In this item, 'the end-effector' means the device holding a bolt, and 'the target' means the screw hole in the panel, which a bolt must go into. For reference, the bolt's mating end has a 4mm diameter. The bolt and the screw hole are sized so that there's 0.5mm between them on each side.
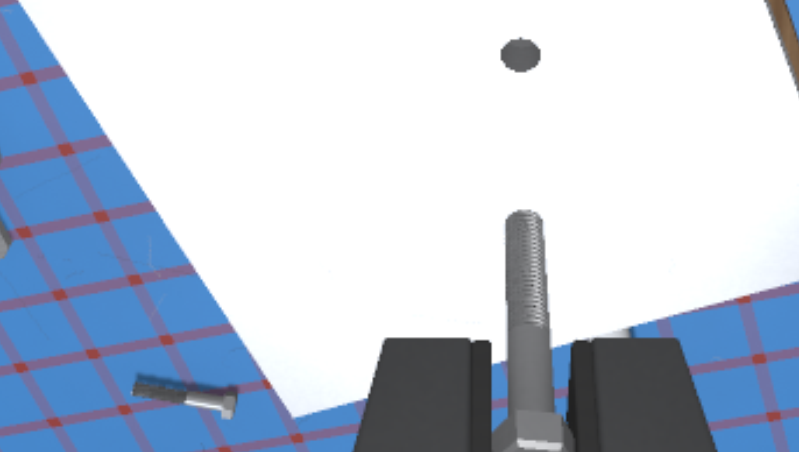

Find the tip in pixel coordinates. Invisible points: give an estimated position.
(524, 223)

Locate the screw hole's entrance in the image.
(520, 55)

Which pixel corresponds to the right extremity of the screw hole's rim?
(541, 55)

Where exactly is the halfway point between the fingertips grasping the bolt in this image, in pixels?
(530, 376)

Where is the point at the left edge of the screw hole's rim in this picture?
(500, 54)

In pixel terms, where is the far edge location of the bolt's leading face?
(523, 239)

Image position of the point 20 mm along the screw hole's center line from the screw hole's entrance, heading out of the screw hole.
(517, 158)

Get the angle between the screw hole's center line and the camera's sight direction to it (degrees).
33

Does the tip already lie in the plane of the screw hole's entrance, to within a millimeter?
No

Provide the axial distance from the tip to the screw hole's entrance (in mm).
30.7

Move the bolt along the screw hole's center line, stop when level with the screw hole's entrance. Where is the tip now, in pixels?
(527, 52)

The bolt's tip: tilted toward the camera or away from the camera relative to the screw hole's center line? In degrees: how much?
0 degrees

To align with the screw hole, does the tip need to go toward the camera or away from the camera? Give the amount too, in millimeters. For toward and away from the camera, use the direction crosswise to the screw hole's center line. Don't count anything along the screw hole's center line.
0.4 mm away

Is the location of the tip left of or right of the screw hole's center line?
Right

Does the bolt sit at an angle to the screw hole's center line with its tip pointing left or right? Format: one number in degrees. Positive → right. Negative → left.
-2

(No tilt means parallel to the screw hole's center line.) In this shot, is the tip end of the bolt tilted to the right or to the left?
It's tilted to the left.
